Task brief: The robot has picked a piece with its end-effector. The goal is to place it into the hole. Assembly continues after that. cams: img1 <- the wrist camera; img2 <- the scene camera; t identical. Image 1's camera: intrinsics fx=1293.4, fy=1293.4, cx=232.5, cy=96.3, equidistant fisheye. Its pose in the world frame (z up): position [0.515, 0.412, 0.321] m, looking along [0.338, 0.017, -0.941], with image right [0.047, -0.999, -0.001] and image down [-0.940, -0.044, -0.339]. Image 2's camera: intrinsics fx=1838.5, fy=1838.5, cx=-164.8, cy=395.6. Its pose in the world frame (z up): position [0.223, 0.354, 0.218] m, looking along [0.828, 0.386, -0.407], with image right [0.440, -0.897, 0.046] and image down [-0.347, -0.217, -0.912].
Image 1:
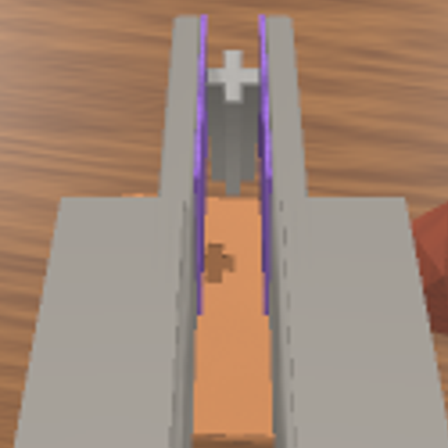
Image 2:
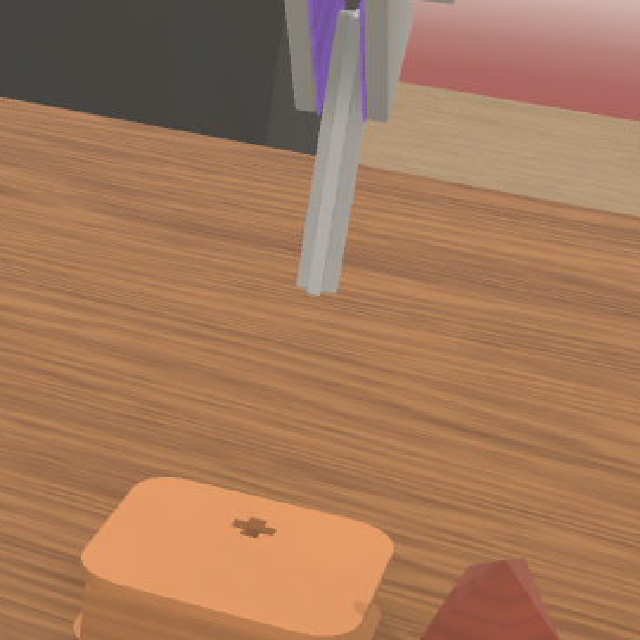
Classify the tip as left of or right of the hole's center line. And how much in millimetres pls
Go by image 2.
right, 4.9 mm

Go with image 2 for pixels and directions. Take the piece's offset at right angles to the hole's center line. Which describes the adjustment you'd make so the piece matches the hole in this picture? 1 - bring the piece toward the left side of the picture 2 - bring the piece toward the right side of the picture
1

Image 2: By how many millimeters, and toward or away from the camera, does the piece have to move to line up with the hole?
4.4 mm toward the camera.

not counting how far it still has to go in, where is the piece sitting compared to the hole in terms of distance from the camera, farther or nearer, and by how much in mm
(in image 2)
farther, 4.4 mm

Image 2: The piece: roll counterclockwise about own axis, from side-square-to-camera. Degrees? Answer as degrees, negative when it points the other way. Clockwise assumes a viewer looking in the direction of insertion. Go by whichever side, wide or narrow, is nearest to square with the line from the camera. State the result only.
-7

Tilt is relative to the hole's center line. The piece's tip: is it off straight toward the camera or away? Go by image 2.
Away, by 2°.

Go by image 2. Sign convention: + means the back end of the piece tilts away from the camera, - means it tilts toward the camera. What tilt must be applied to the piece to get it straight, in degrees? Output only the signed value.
+2

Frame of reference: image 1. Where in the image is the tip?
[233, 174]

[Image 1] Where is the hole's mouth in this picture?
[214, 262]

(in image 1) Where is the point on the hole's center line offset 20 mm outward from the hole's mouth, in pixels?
[212, 242]

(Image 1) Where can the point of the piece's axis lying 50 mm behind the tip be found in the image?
[232, 90]

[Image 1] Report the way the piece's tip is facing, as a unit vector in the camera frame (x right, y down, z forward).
[0.00, 0.31, 0.95]

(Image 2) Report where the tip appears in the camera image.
[316, 289]

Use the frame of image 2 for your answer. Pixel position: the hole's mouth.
[253, 527]

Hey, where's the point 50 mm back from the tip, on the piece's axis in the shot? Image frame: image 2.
[354, 46]

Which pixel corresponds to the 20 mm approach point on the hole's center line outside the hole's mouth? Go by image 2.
[267, 443]

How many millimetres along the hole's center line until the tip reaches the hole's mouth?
53.5 mm

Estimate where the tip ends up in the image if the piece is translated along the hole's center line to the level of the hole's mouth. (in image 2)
[278, 522]

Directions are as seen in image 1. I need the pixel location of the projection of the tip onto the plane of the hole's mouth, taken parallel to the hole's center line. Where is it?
[233, 241]

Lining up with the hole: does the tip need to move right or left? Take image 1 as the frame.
left
